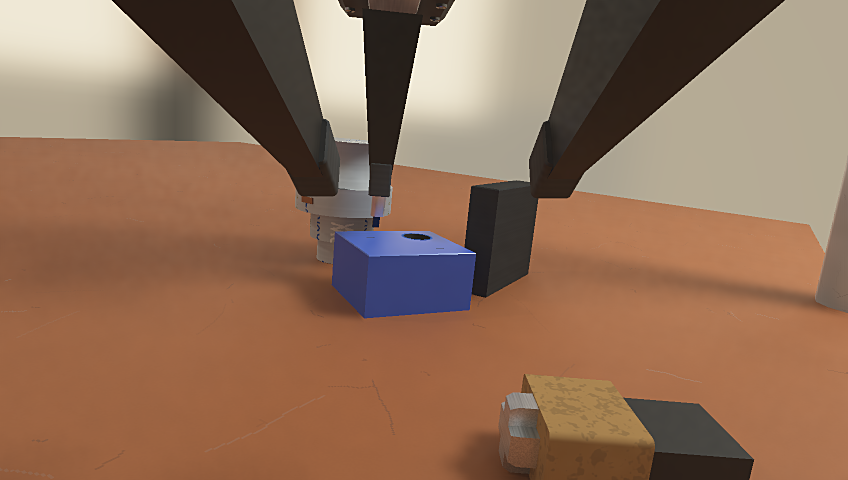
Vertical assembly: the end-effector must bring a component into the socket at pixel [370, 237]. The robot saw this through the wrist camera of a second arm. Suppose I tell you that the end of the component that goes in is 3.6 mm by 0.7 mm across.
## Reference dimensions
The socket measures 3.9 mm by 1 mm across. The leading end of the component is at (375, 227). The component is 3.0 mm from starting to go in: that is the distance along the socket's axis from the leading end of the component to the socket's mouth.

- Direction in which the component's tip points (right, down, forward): [-0.14, 0.97, 0.21]
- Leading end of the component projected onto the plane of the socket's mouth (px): (374, 232)
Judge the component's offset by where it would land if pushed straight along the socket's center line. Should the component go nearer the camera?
Yes
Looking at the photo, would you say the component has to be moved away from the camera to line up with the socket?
No
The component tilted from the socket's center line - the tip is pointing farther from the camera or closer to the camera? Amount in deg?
Can't tell exactly from this view: probably between 28.0 degrees closer and 6.0 degrees farther. A closer look or another angle would help.
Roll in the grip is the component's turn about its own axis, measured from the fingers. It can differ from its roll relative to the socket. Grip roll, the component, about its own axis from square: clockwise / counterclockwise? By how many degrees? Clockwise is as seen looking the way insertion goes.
Unclear from this view: probably between 20.0 degrees clockwise and 48.0 degrees counterclockwise. I'd look again from closer, or from another side.
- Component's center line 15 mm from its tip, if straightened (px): (377, 199)
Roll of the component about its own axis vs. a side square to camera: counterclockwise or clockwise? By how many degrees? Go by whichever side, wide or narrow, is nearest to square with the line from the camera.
Unclear from this view: somewhere between 35.0 degrees clockwise and 32.0 degrees counterclockwise. I'd look again from closer, or from another side.
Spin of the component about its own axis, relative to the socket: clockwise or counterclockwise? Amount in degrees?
Hard to tell from this view: probably between 30.0 degrees clockwise and 37.0 degrees counterclockwise. A closer look or another angle would help.
